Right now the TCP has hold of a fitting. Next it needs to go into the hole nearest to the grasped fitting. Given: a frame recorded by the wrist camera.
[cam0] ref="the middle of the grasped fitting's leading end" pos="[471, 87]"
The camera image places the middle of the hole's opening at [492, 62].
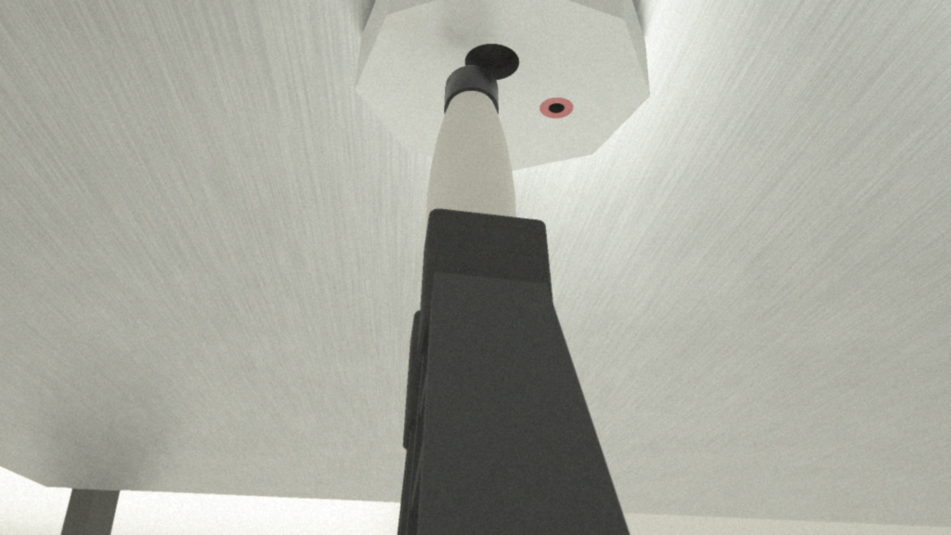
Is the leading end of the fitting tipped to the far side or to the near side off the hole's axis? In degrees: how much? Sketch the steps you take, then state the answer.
If it were straight, the fitting would be seen about 51° from end-on
It's seen about 33° from end-on
Its rear end leans 51 - 33 = 18° to the near side, so its leading end points to the far side
Answer: 18° to the far side
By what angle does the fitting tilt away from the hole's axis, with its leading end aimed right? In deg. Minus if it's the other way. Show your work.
Leading end at [471, 87]
30 mm back along its center line: [471, 168]
If it were straight, that would be at [467, 199]
The difference has a component of 3.6 px right
At about 4.78 px/mm, that's 3.6 / 4.78 = 0.8 mm
Its rear end leans asin(0.8 / 30) = 2° that way, so its leading end points left
Answer: -2
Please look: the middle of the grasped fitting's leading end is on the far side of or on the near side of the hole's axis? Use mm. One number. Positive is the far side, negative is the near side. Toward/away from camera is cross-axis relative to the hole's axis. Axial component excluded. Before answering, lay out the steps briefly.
Leading end at [471, 87], hole at [492, 62]
Gap along the axis ≈ 8.1 mm
Pushed straight in, it lands at [472, 59]
Its miss has a component of 2.0 px to the near side
Scale that way ≈ 2.86 px/mm
Offset = 2.0 / 2.86 = 0.7 mm
Answer: -0.7
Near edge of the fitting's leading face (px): [471, 65]
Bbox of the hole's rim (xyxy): [464, 43, 519, 80]
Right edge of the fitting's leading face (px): [496, 87]
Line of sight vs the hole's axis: 49°
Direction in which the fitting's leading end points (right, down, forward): [0.00, -0.72, 0.70]
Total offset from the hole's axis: 4.6 mm
